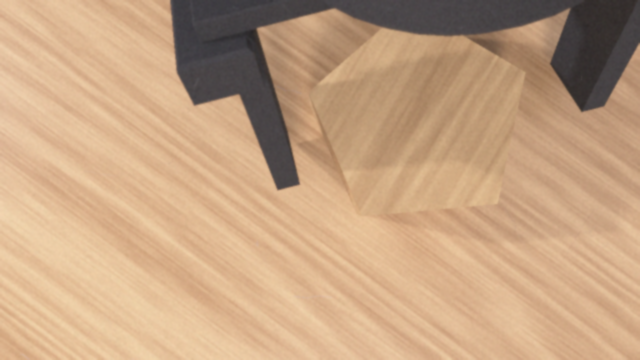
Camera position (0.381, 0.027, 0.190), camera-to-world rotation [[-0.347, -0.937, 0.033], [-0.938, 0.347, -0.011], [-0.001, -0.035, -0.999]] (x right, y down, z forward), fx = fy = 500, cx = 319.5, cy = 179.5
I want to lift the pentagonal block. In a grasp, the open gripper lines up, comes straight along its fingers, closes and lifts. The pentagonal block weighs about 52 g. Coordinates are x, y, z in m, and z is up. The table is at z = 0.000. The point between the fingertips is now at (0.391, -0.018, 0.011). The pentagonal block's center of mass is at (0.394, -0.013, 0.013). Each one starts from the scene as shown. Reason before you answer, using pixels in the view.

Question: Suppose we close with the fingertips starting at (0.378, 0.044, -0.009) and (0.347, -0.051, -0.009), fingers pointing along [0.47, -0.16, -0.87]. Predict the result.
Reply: Open fingertips: (283, 217) and (535, 208)
Their height above the table: -0.009 m
Way in: a finger hits the table at (265, 262).
Answer: A finger hits the table on the way in.

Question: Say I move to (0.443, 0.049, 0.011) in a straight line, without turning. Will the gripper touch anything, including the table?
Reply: Path of the gripper's tip: (429, 124) to (204, 55)
Height above the table: 0.011 m to 0.011 m
After 0.022 m, a finger hits the pentagonal block at (512, 80).
Answer: Yes.
